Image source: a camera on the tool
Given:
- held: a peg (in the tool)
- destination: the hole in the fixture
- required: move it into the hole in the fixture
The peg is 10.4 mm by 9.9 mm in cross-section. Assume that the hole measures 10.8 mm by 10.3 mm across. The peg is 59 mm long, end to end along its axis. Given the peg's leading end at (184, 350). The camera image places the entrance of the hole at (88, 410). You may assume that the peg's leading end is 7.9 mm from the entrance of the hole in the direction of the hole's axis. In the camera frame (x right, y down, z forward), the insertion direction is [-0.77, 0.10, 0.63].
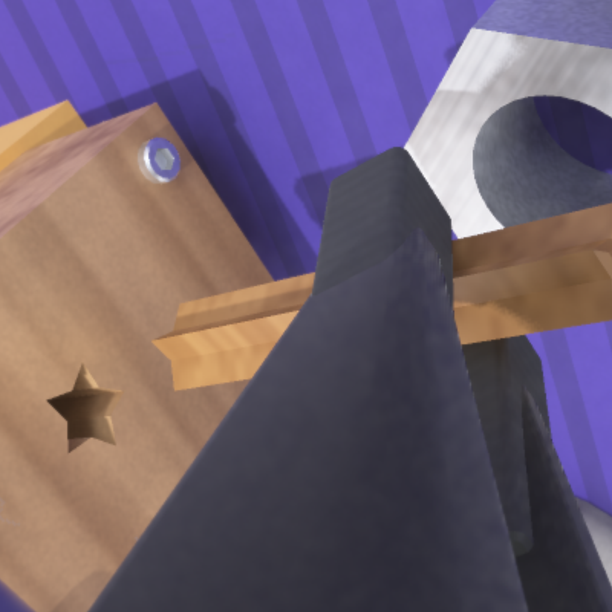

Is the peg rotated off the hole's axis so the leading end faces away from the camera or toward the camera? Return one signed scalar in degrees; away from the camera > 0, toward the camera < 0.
-0.4
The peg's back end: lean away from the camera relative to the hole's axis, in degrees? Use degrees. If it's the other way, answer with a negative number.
0.4
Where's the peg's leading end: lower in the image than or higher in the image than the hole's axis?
higher
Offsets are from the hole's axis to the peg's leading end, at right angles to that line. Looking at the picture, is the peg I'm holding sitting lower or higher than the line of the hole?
higher
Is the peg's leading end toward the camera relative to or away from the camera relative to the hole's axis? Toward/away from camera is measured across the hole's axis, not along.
away
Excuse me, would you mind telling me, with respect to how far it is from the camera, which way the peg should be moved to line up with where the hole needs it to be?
Nearer the camera
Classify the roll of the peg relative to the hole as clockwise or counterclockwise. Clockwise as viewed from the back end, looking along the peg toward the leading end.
counterclockwise
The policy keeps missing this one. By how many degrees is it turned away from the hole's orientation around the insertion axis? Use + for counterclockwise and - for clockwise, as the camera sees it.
3.8°
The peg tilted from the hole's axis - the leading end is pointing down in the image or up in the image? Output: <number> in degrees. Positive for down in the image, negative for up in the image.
1.5
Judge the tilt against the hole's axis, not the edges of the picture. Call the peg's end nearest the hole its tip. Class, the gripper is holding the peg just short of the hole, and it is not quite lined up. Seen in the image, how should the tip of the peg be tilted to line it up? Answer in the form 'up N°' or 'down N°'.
up 1.5°
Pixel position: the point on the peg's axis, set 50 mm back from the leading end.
(540, 281)
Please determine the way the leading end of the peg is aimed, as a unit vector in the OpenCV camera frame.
[-0.77, 0.13, 0.62]
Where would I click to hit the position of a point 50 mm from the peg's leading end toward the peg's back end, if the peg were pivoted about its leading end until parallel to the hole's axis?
(540, 296)
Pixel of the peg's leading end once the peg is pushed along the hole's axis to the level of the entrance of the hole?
(143, 356)
